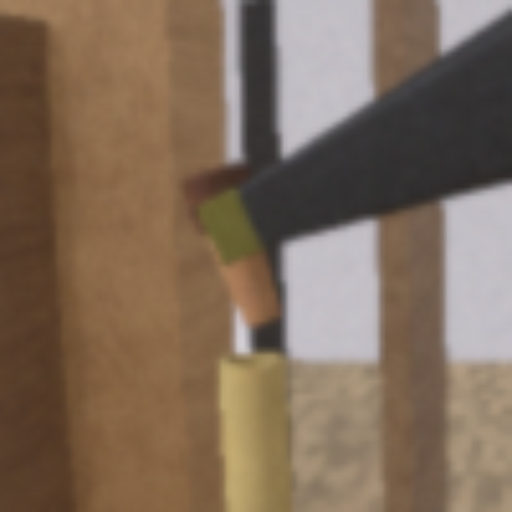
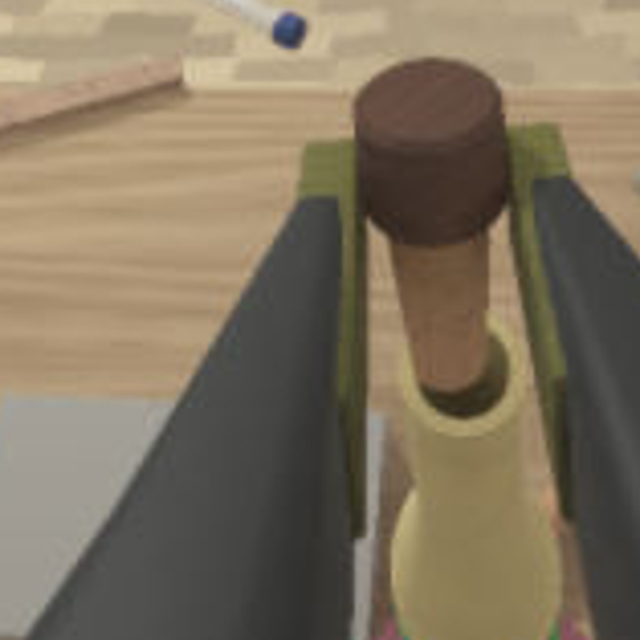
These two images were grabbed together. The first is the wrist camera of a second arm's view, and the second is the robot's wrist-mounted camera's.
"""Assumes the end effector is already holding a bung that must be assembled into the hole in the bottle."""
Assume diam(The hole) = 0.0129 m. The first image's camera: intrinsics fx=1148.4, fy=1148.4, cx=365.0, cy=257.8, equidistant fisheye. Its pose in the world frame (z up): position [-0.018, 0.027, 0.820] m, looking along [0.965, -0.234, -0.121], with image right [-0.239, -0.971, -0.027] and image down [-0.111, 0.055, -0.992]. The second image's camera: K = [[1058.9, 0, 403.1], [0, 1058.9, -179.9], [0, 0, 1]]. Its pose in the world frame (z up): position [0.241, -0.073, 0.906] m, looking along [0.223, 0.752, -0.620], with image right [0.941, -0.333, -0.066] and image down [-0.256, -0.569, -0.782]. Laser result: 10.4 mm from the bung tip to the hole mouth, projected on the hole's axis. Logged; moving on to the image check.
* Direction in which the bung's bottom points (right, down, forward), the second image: [0.08, 0.92, 0.37]
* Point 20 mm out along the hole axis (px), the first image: (249, 280)
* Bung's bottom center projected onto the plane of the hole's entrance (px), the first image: (264, 361)

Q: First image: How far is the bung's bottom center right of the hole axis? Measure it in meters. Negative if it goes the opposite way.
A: 0.003
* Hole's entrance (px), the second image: (462, 368)
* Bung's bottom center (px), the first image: (262, 320)
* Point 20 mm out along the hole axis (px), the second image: (457, 292)
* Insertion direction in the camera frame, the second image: [0.07, 0.78, 0.62]

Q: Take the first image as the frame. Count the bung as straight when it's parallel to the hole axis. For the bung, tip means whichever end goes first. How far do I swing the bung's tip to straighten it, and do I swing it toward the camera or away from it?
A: 3°, away from the camera

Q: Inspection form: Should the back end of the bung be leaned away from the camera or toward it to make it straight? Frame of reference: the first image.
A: The back end should be leaned 3° toward the camera.
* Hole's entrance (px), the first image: (252, 359)
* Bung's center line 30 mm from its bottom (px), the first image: (224, 204)

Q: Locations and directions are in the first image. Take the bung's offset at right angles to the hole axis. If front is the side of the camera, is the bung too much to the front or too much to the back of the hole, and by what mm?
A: Too much to the front, 2 mm.

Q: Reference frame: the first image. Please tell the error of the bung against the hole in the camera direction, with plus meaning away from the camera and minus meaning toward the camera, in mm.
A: -2 mm
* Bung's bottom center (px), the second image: (448, 357)
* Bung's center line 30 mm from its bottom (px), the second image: (432, 164)

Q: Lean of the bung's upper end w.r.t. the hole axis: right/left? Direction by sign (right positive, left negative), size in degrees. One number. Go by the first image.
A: -16
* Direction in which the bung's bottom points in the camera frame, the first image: [0.31, 0.95, 0.10]
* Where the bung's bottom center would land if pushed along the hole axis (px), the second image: (452, 394)

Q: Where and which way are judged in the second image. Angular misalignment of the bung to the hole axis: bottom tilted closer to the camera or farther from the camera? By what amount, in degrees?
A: Closer, 16°

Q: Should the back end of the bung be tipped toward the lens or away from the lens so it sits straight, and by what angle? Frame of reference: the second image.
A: Toward the lens, 16°
